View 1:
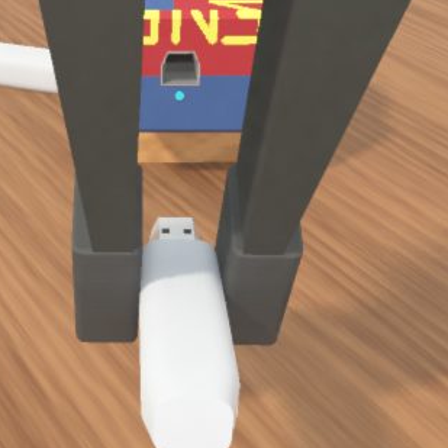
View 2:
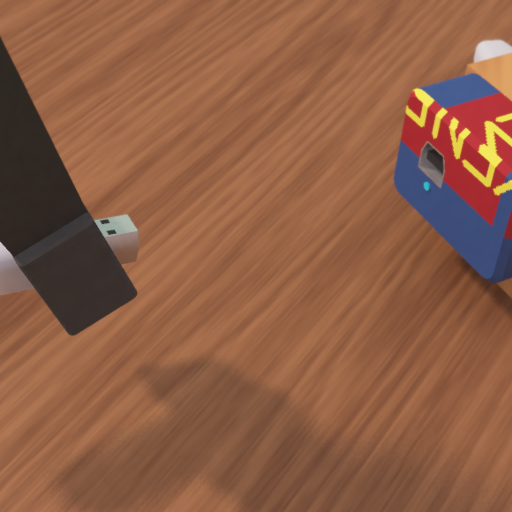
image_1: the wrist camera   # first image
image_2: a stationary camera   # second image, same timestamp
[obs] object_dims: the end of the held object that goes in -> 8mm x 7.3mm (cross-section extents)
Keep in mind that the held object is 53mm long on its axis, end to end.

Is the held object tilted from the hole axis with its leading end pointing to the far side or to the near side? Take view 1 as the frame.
far side
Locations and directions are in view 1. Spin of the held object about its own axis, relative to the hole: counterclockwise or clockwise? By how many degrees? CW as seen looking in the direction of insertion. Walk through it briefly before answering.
Across its leading end, its midline runs from (150, 236) to (197, 237)
Matched to the hole, that would run from (150, 236) to (197, 236)
So it's rolled about 1° clockwise
Answer: 1 deg clockwise
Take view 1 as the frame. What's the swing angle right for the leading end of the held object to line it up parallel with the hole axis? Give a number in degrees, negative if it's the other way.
1
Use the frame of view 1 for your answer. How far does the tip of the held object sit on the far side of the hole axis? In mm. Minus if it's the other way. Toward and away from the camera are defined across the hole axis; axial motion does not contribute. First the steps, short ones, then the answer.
View 1: leading end at (174, 236), hole at (180, 68)
View 2: leading end at (131, 235), hole at (432, 163)
Let g be the gap along the axis, d the offset away from view 1's camera, and s the offset to the right in view 1
s ≈ -4.3 mm
In view 1 it looks 27.3 mm out along the axis: 0.4 g + 0.92 d + 0.02 s = 27.3
In view 2 it looks 62.4 mm out along the axis: 0.84 g + 0.34 d - 0.43 s = 62.4
Solving: g = 72.9 mm, d = -1.9 mm
Answer: -1.9
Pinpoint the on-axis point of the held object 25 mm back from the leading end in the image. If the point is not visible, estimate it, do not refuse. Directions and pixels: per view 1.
(181, 310)
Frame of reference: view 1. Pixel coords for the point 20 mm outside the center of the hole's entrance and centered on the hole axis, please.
(184, 106)
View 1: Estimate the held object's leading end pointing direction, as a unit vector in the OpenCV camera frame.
[0.00, -0.46, 0.89]
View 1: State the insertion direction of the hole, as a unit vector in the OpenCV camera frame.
[0.00, -0.57, 0.82]
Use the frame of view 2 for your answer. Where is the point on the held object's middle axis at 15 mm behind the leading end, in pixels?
(64, 248)
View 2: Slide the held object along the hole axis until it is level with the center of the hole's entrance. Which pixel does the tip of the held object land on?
(422, 148)
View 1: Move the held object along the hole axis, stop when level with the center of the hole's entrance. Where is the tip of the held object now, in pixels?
(161, 64)
